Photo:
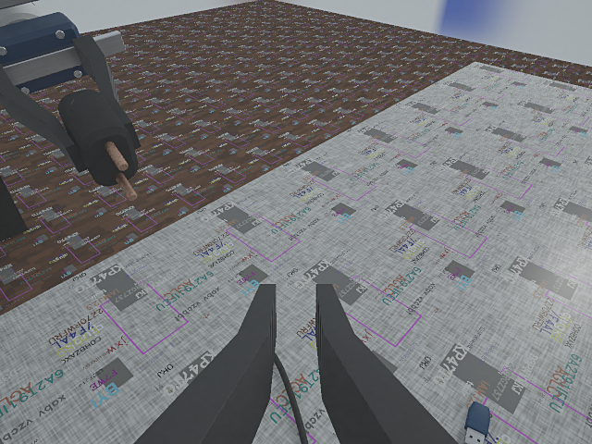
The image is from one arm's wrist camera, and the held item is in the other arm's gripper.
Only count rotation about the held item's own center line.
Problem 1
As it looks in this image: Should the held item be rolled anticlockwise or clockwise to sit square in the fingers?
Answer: anticlockwise
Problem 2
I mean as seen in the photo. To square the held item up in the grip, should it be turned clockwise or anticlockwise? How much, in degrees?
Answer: 4° anticlockwise
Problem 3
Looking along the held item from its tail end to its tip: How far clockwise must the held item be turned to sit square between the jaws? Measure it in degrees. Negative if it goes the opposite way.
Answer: 4
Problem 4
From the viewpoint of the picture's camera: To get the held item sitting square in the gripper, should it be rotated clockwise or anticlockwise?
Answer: anticlockwise
